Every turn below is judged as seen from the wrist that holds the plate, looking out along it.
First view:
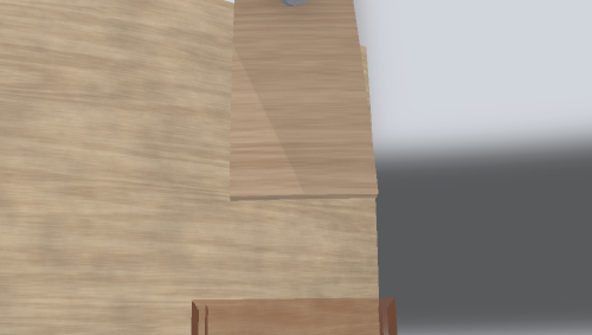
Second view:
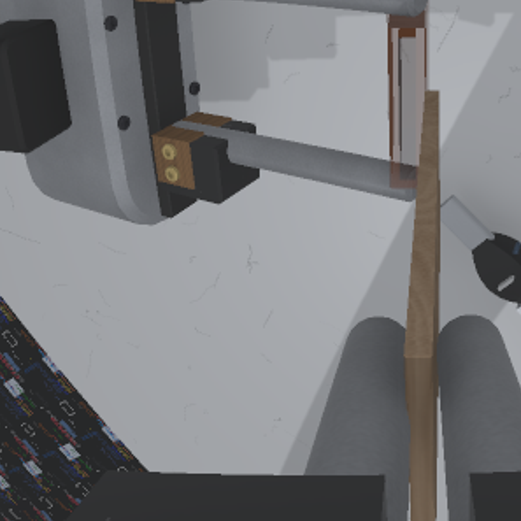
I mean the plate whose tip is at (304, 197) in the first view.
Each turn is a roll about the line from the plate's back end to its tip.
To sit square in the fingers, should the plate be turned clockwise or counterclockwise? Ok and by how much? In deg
0°
